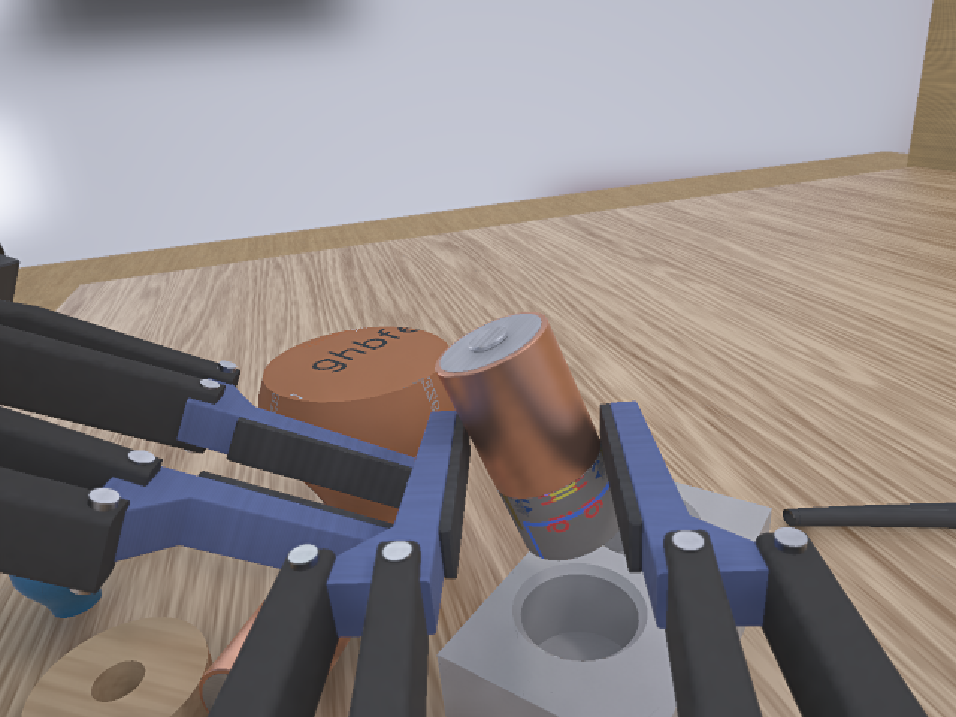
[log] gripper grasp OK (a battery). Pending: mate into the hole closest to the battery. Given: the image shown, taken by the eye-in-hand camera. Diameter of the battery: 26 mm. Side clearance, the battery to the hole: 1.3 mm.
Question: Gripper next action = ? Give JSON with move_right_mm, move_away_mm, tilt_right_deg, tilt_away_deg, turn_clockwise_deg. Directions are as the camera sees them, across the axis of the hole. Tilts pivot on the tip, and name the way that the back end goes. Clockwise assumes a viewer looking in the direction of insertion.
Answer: {"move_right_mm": 0.2, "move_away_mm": -3.8, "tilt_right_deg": 20, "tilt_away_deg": 2, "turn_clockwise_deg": 0}
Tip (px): (575,521)
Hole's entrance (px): (578,607)
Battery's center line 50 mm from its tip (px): (489,341)
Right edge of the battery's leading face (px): (628,506)
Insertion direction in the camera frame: [0.08, 0.92, 0.39]
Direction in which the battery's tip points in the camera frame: [0.41, 0.84, 0.35]
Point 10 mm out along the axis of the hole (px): (578,575)
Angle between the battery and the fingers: 89.6°
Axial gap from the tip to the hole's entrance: 22.9 mm
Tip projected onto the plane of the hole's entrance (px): (577,596)
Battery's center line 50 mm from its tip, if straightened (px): (569,323)
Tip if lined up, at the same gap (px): (576,531)
